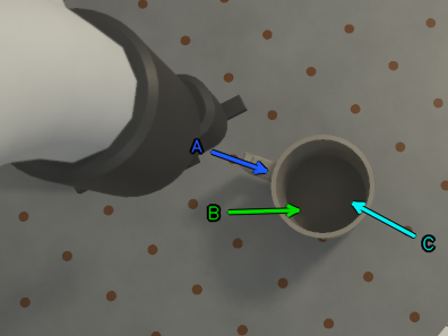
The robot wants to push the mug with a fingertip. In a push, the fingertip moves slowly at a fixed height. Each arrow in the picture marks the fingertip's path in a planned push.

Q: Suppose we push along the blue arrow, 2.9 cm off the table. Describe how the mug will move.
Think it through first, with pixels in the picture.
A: The push goes from (212, 152) to (265, 170).
In the picture, it goes mostly right.
The center of mass is at (317, 189).
The push's line passes through the center of mass.
Pushing right, through the center of mass, slides it with almost no turn.
Answer: It slides along with almost no turn.
